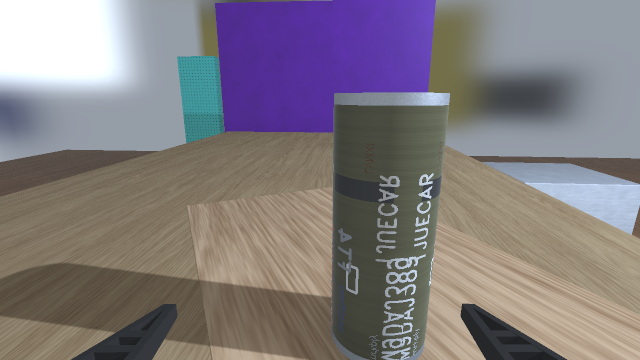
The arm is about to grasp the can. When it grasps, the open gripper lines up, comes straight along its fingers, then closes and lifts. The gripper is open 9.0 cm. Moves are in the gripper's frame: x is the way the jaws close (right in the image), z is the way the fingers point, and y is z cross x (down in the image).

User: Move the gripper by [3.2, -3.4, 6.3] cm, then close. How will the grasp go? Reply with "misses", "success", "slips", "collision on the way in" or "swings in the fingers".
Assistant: success
